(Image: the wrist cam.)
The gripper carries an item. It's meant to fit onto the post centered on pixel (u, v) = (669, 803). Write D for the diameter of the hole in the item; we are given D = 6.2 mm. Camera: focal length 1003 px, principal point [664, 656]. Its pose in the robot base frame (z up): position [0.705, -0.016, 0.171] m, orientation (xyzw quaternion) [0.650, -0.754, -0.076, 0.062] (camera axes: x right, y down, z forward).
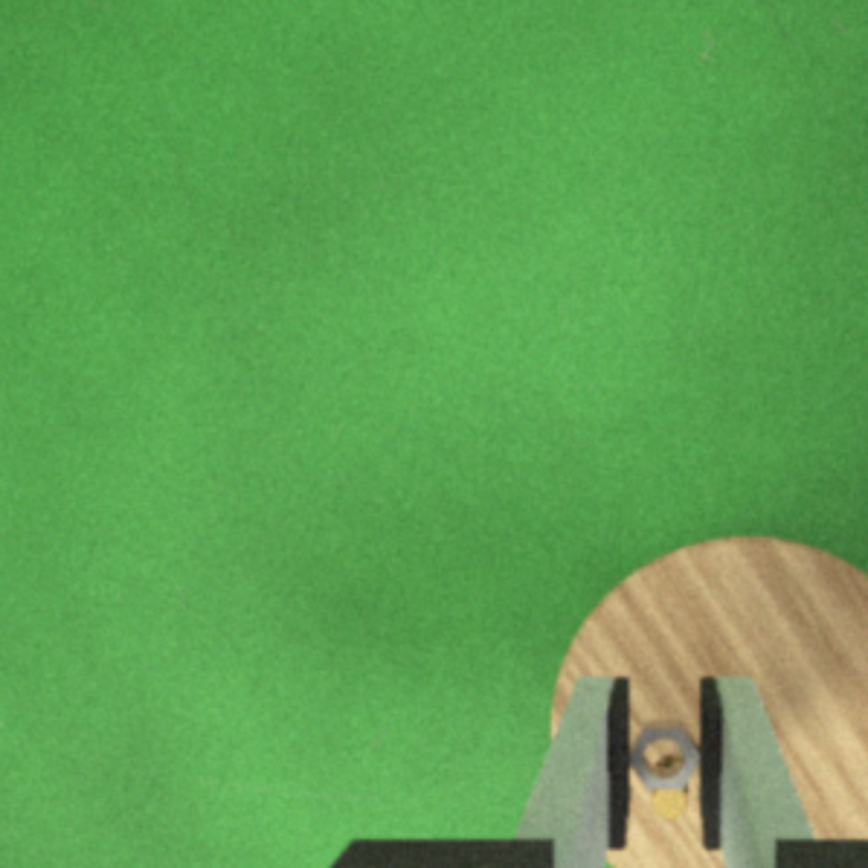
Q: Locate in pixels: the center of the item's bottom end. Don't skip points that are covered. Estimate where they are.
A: [664, 749]

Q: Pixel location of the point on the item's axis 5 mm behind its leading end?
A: [663, 759]

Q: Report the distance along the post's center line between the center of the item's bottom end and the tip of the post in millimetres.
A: 2.2 mm

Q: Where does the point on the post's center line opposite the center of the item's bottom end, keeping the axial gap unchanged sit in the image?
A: [669, 807]

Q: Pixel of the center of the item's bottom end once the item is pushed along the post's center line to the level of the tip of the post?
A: [664, 745]

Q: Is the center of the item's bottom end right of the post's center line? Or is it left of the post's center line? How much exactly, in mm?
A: Left, 1.0 mm

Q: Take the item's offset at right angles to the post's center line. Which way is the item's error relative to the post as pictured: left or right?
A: Left

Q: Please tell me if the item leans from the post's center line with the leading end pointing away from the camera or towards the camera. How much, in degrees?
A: 0.0 degrees

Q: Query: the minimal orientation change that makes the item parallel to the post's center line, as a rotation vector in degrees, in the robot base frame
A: [1, 0, 0]

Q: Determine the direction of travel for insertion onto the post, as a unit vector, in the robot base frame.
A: [0.00, 0.00, -1.00]

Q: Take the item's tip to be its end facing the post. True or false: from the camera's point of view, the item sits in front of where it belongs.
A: True
